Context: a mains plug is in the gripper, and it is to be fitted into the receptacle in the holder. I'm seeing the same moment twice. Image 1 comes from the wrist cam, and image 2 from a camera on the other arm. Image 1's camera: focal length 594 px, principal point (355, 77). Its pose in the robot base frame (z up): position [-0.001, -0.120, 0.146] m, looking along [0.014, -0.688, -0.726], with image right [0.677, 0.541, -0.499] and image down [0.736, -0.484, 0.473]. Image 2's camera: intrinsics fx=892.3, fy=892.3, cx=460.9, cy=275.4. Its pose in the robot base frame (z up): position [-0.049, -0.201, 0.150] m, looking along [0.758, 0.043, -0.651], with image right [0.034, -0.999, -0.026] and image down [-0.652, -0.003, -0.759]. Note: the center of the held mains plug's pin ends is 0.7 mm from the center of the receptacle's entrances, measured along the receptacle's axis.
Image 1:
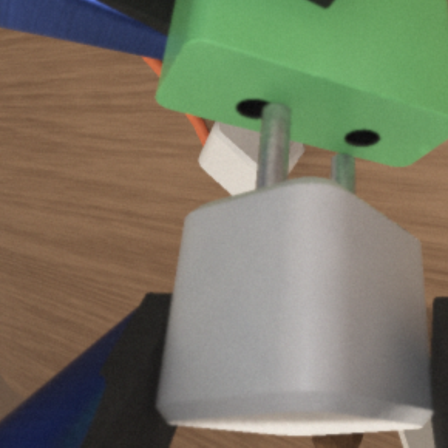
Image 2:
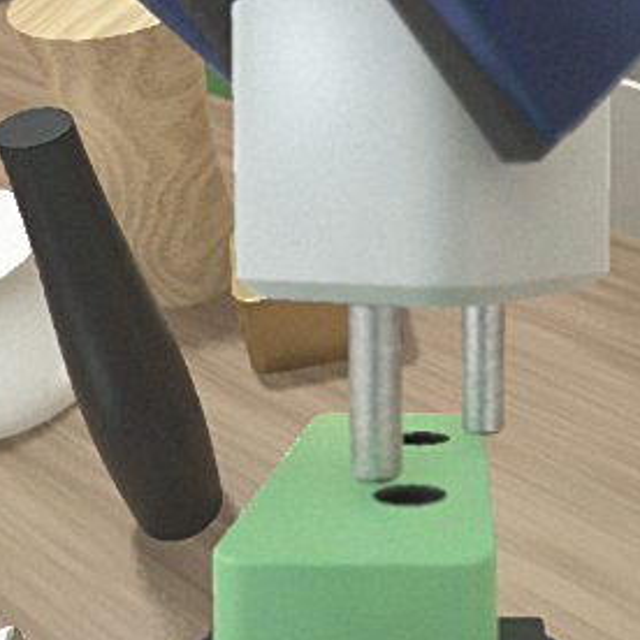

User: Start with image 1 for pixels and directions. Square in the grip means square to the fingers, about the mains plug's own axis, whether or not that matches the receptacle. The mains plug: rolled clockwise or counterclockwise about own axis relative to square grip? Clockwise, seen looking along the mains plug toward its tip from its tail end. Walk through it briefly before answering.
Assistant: Across its tip, its midline runs from (301, 137) to (323, 131)
Square in the fingers, that would run from (299, 134) to (325, 134)
So it's rolled about 30° counterclockwise
Final answer: counterclockwise
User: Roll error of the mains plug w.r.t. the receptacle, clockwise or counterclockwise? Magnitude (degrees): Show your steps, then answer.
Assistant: Across its tip, its midline runs from (301, 137) to (323, 131)
Matched to the receptacle, that would run from (306, 140) to (318, 129)
So it's rolled about 29° clockwise
Final answer: 29 degrees clockwise
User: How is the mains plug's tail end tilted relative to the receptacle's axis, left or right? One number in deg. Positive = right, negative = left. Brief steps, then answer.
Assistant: Tip at (312, 134)
30 mm back along its center line: (306, 332)
If it were straight, that would be at (306, 332)
The difference has a component of 0.0 px left
At about 7.54 px/mm, that's 0.0 / 7.54 = 0.0 mm
Its tail end leans asin(0.0 / 30) = 0° that way
Final answer: 0
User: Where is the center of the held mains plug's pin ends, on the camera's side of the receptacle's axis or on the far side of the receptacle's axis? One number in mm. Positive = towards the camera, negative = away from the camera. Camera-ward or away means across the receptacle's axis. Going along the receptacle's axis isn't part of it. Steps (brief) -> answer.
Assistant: Image 1: tip at (312, 134), receptacle at (311, 124)
Image 2: tip at (434, 452), receptacle at (415, 463)
Let g be the gap along the axis, d the offset away from image 1's camera, and s the offset to the right in image 1
s ≈ 0.2 mm
In image 1 it looks 1.6 mm out along the axis: 0.87 g + 0.5 d = 1.6
In image 2 it looks 1.8 mm across the axis (right is positive): 0.92 d - 0.39 s = 1.8
Solving: g = 0.7 mm, d = 2.0 mm
Final answer: -2.0
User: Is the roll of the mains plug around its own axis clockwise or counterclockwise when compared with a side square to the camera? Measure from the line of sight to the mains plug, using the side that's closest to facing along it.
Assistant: counterclockwise
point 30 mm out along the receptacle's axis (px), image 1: (304, 323)
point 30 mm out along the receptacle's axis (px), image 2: (414, 133)
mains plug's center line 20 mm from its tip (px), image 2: (434, 236)
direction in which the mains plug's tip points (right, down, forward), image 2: [0.00, 1.00, 0.06]
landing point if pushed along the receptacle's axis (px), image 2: (435, 460)
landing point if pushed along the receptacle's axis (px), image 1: (312, 130)
